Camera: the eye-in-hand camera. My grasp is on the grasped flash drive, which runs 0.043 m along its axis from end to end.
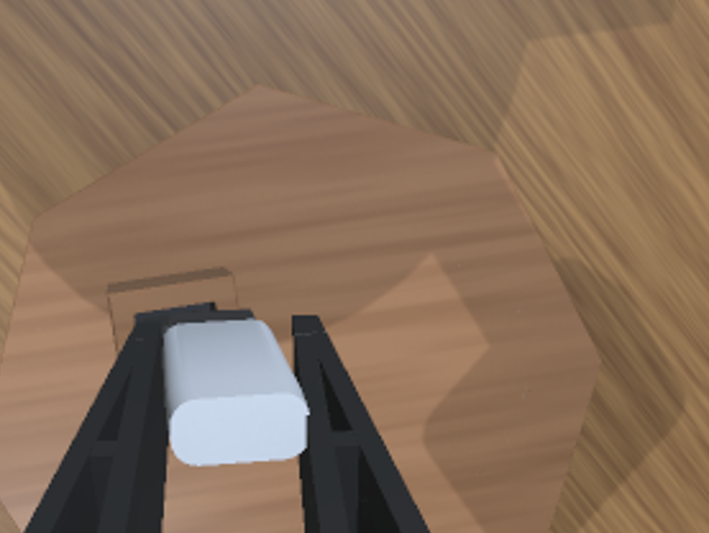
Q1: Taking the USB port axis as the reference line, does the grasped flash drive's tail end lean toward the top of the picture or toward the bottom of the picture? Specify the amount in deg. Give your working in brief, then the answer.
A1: Tip at (211, 325)
30 mm back along its center line: (229, 389)
If it were straight, that would be at (238, 364)
The difference has a component of 24.6 px toward the bottom of the picture
At about 8.4 px/mm, that's 24.6 / 8.4 = 2.9 mm
Its tail end leans asin(2.9 / 30) = 6° that way, so its tip points toward the top of the picture
=> 6° down

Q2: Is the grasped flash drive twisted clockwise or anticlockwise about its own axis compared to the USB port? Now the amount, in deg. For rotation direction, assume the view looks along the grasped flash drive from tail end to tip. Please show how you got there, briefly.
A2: Across its tip, its midline runs from (170, 328) to (251, 323)
Matched to the USB port, that would run from (171, 331) to (251, 319)
So it's rolled about 5° clockwise
=> 5° clockwise

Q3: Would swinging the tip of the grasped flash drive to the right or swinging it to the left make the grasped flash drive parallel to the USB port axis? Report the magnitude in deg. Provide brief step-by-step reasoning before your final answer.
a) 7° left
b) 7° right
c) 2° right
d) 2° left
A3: Tip at (211, 325)
30 mm back along its center line: (229, 389)
If it were straight, that would be at (238, 364)
The difference has a component of 8.8 px to the left
At about 8.5 px/mm, that's 8.8 / 8.5 = 1.0 mm
Its tail end leans asin(1.0 / 30) = 2° that way, so its tip points to the right
=> d

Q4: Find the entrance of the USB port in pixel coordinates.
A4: (177, 323)

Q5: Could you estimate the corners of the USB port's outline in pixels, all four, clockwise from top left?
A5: (133, 313), (215, 301), (220, 333), (138, 346)

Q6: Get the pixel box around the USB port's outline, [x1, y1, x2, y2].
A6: [133, 301, 220, 346]

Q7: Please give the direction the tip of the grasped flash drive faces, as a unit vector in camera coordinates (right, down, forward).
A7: [-0.10, -0.25, 0.96]

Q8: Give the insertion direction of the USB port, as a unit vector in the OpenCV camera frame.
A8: [-0.13, -0.16, 0.98]

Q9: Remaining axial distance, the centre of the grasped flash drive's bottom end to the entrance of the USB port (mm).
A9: Unclear from nearly end-on: roughly 0 to 7 mm. A side view would settle it.

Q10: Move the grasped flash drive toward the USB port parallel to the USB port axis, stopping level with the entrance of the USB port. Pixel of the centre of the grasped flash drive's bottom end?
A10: (209, 323)
